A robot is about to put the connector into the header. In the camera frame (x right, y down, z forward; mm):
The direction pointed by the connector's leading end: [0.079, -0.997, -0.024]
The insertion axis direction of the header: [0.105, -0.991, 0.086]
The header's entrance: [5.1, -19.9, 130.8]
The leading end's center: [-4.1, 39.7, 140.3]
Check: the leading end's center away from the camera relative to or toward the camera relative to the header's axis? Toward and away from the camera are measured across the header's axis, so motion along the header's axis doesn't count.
Away

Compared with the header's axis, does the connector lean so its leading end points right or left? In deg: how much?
Left, 1°

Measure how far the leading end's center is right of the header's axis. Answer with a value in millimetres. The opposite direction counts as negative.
-3.1

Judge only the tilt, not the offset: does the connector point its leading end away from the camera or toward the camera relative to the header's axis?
Toward
